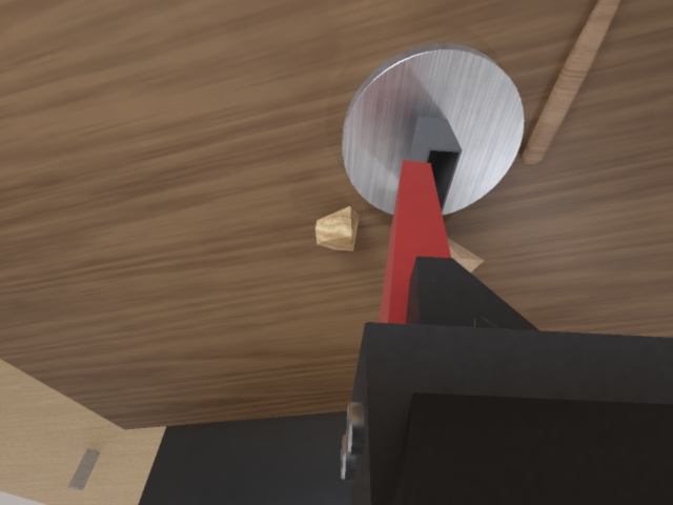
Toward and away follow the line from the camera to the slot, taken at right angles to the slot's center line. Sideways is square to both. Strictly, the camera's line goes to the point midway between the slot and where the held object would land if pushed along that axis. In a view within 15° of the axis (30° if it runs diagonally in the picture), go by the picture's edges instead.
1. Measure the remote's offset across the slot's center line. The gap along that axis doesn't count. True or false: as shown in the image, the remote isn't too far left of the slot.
False
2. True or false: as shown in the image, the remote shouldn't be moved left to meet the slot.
True
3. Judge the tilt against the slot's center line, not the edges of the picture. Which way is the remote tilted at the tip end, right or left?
Right
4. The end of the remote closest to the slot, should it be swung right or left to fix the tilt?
It should be swung left.
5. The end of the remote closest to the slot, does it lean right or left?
It leans right.
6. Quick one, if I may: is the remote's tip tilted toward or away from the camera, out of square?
Away
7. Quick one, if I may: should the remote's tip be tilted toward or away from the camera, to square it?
Toward
